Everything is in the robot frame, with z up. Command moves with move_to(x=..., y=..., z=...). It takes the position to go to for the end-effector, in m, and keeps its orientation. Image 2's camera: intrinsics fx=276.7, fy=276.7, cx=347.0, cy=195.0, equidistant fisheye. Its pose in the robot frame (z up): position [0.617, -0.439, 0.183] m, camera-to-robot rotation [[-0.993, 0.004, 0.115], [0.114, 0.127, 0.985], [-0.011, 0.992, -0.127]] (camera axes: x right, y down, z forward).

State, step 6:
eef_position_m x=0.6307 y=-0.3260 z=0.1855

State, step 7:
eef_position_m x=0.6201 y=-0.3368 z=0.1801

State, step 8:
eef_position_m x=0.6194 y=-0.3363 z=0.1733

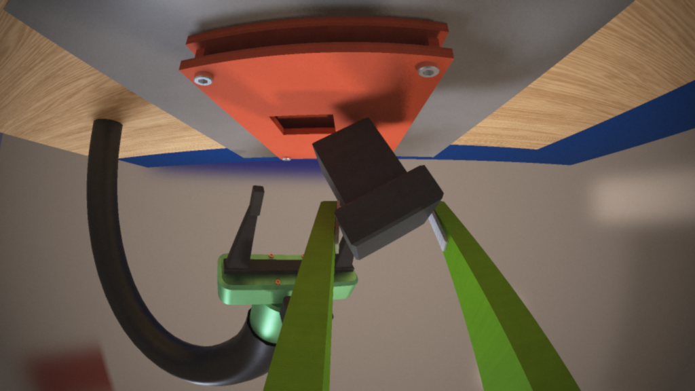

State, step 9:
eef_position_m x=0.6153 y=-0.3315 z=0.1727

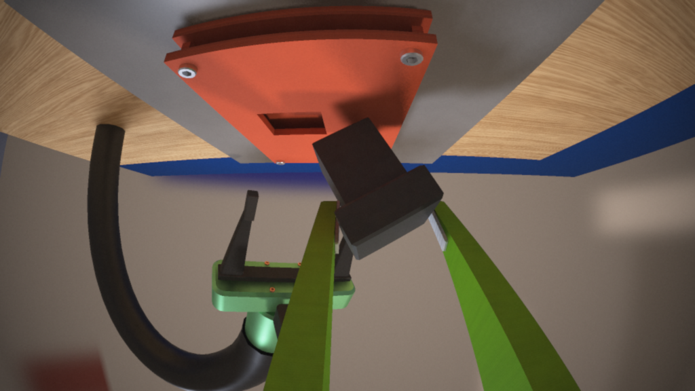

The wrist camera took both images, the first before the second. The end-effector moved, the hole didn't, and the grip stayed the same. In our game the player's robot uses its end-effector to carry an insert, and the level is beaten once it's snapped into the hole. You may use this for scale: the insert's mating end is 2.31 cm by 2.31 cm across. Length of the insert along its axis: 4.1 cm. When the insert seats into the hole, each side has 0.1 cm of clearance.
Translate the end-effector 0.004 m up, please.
move_to(x=0.6153, y=-0.3315, z=0.1767)
